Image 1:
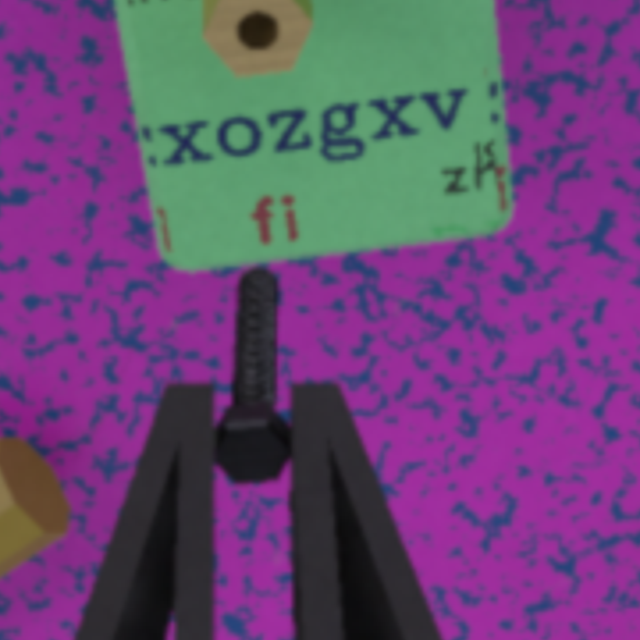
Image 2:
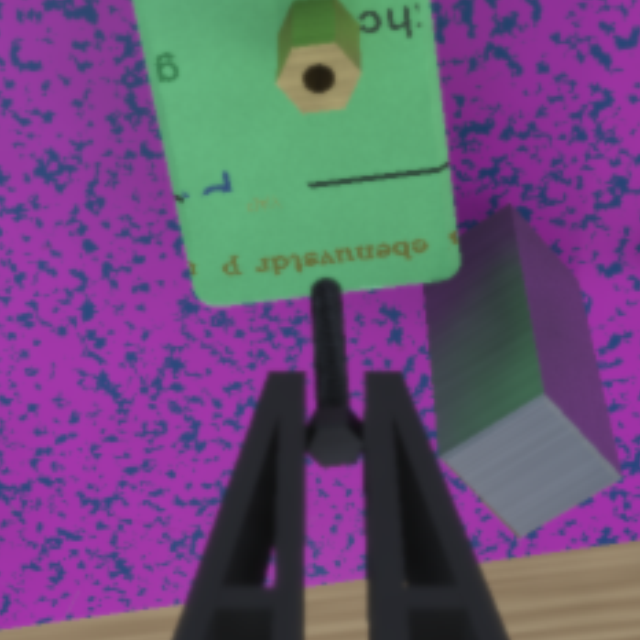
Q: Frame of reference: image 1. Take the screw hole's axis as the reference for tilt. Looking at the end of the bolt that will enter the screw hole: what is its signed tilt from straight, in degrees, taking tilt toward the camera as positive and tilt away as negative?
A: -2°

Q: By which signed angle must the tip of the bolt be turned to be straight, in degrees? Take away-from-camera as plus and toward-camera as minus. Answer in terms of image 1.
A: -2°

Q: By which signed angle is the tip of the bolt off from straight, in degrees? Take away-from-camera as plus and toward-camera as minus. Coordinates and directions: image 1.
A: +2°

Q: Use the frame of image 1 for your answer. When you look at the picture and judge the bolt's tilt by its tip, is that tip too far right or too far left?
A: The tip is too far right.
